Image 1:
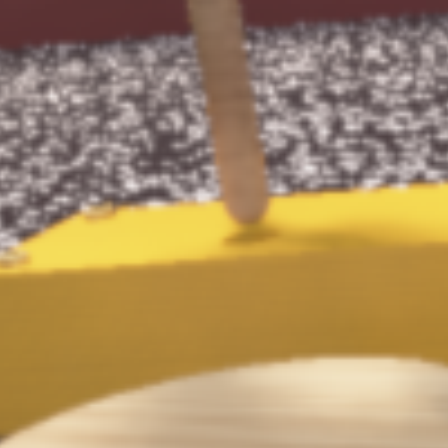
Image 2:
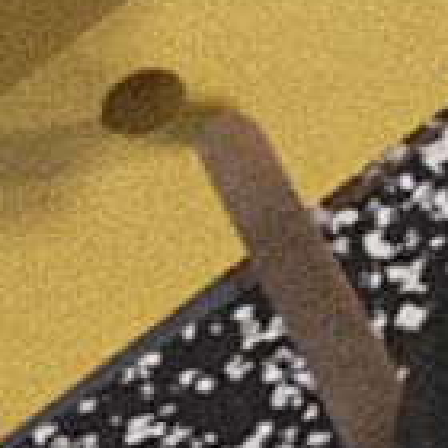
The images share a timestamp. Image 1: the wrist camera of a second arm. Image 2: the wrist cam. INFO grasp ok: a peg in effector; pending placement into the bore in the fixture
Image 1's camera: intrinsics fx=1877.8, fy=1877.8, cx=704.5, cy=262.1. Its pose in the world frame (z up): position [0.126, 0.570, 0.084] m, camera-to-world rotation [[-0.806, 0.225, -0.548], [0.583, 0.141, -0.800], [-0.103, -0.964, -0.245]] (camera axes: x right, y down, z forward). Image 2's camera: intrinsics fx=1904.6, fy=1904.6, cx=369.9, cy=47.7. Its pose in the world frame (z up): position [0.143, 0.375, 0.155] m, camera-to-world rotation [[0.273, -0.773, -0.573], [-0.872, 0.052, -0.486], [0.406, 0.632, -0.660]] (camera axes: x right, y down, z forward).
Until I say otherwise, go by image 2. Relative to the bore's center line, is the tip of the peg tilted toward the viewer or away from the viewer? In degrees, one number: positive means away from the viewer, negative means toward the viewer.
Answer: 0.0
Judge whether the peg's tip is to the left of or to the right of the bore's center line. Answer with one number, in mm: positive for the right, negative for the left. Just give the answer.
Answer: 5.8
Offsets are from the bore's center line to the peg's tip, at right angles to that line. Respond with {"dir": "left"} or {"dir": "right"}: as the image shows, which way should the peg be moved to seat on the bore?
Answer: {"dir": "left"}
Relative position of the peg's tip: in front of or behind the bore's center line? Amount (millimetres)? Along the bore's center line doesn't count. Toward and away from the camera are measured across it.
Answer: 8.1 mm behind
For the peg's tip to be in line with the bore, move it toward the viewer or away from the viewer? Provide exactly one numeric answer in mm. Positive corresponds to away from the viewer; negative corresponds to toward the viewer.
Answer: -8.1
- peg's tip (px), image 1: [250, 223]
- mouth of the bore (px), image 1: [251, 237]
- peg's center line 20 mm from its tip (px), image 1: [229, 96]
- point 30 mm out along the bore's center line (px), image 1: [217, 39]
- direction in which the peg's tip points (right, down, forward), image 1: [0.10, 0.96, 0.24]
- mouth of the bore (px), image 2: [143, 102]
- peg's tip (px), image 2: [220, 125]
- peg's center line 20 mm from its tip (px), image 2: [294, 263]
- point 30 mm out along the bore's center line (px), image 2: [254, 323]
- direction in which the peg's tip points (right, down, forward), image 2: [-0.41, -0.63, 0.66]
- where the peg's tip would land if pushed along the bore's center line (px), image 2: [219, 124]
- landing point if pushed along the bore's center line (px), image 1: [250, 224]
